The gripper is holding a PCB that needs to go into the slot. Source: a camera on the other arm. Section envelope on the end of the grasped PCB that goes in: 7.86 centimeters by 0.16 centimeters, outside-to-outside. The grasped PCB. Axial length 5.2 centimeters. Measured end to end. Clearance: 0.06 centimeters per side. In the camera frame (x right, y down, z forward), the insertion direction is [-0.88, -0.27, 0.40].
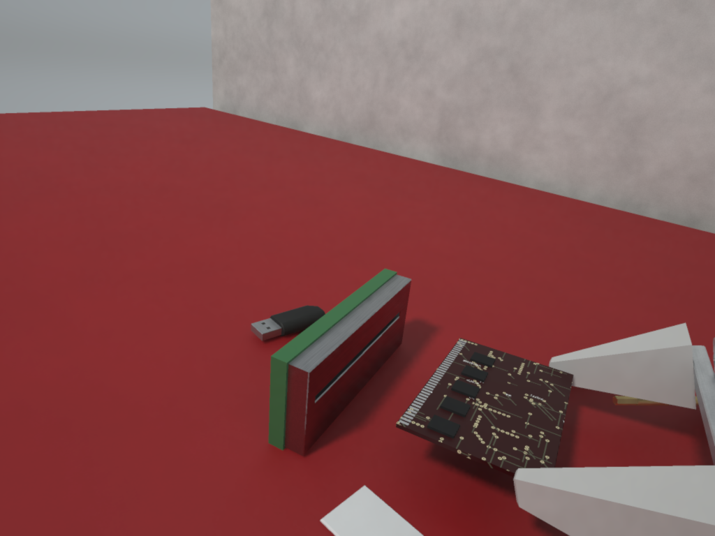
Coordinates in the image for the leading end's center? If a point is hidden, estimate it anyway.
(432, 375)
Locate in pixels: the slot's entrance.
(364, 350)
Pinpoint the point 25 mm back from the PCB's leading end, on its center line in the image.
(491, 396)
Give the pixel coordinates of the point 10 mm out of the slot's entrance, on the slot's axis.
(384, 357)
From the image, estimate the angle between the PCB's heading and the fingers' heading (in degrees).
19
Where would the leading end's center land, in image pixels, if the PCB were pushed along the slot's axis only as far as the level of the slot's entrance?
(365, 349)
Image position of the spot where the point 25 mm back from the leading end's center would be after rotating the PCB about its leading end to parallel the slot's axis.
(491, 397)
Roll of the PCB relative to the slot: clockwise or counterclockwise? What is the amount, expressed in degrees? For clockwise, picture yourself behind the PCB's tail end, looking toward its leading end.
4° clockwise
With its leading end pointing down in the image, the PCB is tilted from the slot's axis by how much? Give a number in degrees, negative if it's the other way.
1
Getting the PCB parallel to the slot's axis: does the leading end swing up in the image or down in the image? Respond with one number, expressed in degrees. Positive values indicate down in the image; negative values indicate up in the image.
-1
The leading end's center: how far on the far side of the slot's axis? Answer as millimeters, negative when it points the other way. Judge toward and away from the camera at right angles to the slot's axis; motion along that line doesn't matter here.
1.6
